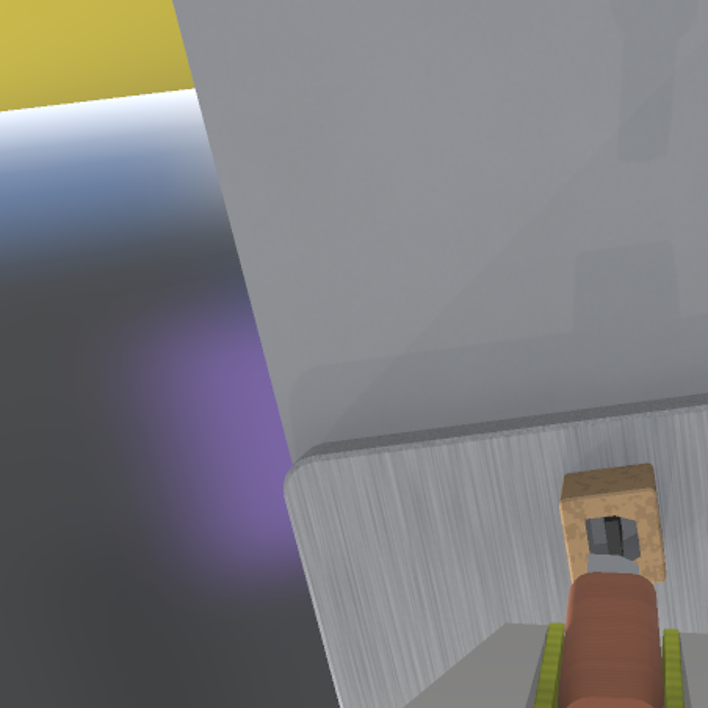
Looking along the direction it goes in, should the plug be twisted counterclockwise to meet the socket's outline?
Yes.

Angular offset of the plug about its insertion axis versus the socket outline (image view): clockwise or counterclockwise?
clockwise
